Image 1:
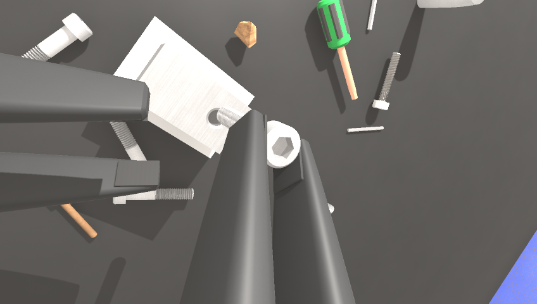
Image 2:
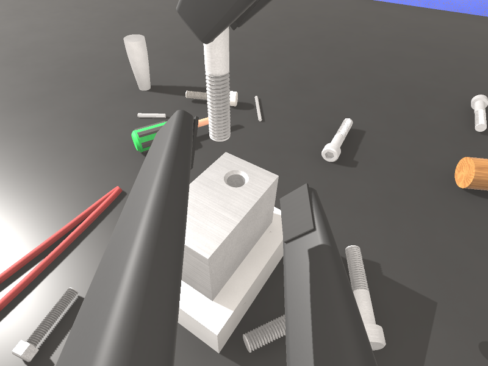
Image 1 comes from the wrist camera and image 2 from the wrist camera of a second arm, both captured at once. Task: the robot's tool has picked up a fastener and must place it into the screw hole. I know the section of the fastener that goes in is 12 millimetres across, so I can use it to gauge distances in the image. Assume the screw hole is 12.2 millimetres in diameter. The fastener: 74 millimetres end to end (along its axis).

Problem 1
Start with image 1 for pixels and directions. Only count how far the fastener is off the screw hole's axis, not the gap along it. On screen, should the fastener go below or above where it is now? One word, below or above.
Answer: below
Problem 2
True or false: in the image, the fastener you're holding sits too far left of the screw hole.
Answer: True
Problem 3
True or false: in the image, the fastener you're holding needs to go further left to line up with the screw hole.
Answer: False
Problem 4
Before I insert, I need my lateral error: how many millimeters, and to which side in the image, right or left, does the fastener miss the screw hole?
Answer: 3 mm, left
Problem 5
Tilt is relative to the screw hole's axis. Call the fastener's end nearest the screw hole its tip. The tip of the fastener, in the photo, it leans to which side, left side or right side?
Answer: left
